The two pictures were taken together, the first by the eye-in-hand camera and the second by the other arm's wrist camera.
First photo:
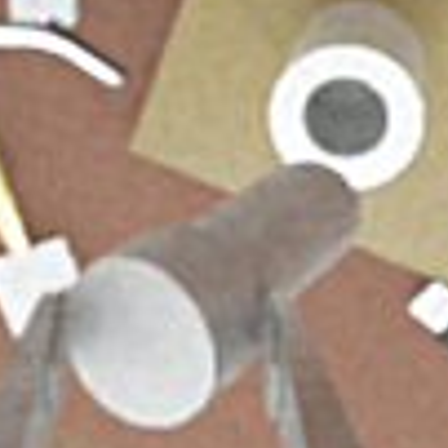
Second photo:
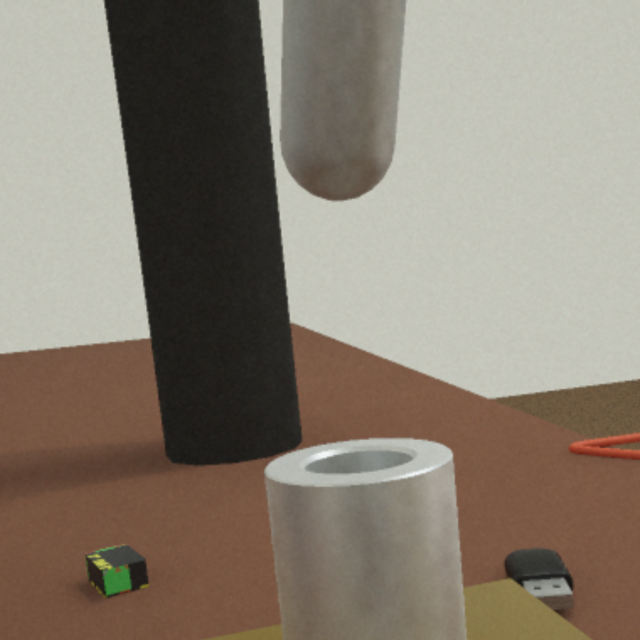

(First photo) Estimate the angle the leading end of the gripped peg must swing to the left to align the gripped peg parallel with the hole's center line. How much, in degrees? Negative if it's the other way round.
18
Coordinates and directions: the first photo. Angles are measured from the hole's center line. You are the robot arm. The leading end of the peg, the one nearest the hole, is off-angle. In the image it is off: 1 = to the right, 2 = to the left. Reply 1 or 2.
1
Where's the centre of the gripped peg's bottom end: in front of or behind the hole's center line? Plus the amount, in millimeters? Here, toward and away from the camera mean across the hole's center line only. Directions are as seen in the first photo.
Behind, 0.2 mm
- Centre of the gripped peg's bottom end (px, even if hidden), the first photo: (328, 195)
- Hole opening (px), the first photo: (345, 119)
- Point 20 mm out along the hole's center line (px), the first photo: (339, 146)
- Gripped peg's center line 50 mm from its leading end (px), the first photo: (209, 285)
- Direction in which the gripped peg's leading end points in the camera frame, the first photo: [0.51, -0.21, 0.83]
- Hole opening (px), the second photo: (358, 458)
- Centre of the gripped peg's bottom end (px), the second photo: (334, 198)
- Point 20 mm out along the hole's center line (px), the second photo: (348, 356)
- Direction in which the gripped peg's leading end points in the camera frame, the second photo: [-0.07, 0.90, 0.43]
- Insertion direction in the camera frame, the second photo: [0.09, 0.98, 0.17]
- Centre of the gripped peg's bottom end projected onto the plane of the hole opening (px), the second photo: (359, 458)
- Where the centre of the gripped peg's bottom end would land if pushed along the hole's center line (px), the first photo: (344, 119)
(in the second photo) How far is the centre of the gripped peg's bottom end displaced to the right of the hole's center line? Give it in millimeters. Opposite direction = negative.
0.2
